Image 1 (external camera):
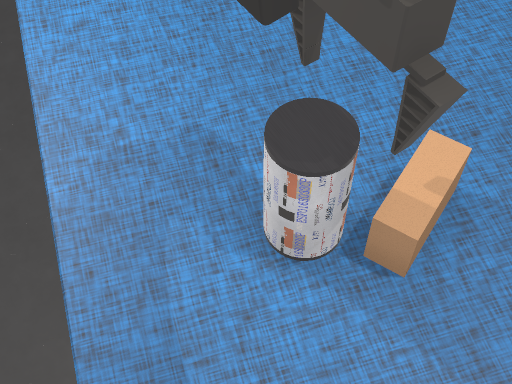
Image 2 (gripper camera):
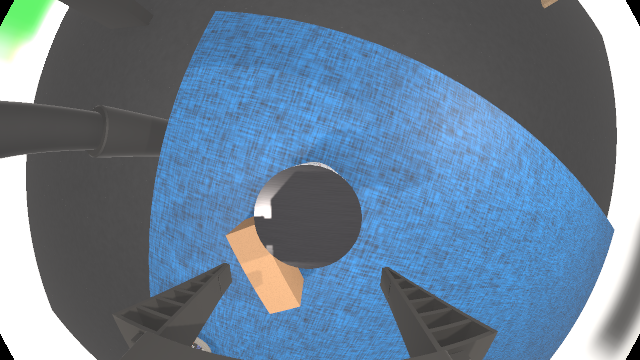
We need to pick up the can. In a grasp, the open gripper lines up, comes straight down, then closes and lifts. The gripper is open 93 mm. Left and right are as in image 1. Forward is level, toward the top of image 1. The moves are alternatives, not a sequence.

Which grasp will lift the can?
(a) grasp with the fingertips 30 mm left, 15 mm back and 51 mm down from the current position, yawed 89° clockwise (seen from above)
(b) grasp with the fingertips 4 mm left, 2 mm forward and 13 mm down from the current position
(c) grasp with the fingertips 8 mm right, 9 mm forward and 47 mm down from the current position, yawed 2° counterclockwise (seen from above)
(a)
